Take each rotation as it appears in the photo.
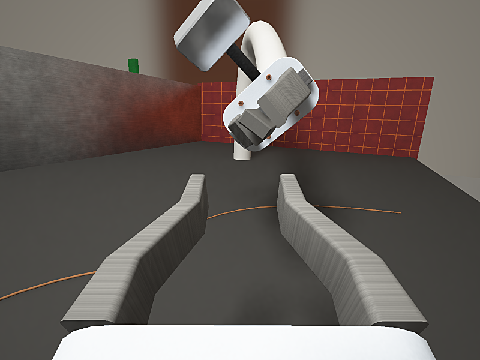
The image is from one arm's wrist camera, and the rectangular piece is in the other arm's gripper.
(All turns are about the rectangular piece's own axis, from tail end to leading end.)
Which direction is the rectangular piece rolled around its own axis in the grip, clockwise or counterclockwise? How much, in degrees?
14° counterclockwise
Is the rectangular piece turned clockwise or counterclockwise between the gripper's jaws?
counterclockwise
